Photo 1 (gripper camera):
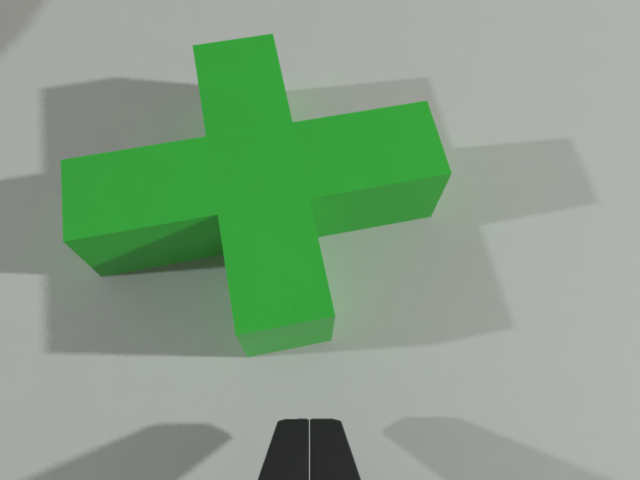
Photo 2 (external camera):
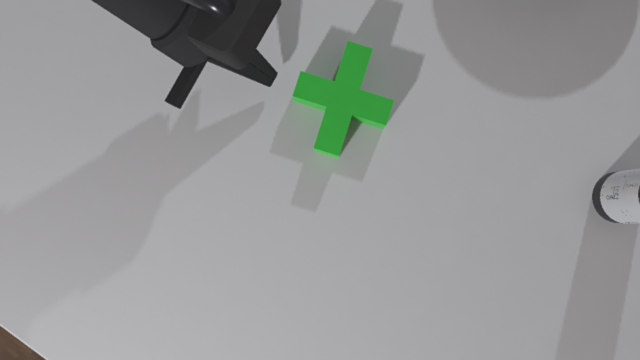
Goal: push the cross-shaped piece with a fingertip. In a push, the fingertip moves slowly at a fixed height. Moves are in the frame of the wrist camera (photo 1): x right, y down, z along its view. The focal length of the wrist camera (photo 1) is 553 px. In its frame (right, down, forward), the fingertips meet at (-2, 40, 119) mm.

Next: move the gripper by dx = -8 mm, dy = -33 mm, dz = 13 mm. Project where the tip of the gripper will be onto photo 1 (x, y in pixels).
(278, 269)

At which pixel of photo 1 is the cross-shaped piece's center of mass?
(260, 190)

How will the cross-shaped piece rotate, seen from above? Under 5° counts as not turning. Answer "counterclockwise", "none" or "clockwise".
none

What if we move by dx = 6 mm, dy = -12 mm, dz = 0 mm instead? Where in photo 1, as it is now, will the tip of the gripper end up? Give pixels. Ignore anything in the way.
(339, 367)

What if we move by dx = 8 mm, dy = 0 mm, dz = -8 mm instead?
(346, 438)

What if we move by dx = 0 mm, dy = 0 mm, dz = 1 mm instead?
(309, 422)
